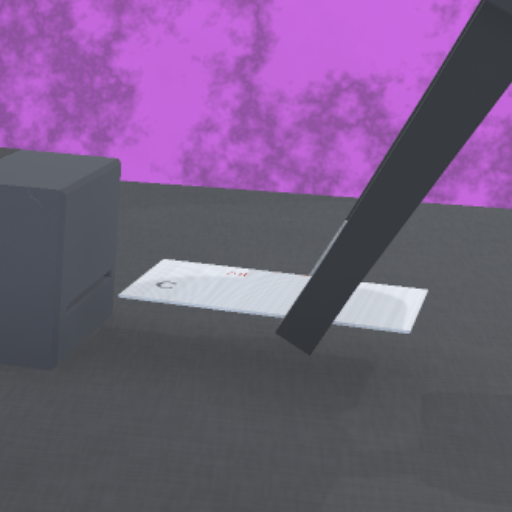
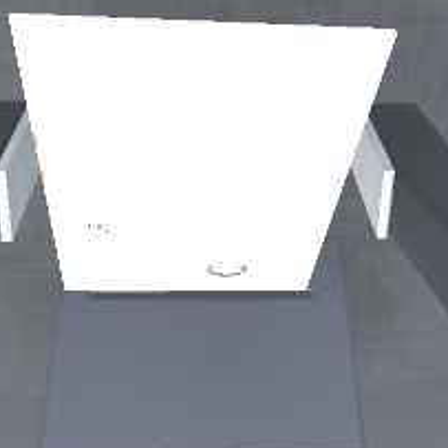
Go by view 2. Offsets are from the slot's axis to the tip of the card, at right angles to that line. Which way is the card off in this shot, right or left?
It's off to the left.
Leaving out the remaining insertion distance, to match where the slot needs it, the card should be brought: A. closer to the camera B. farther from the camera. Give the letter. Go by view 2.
B
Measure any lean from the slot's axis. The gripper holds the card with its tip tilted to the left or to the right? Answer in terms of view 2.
The tip is tilted to the left.
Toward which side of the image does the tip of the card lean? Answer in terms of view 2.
Left
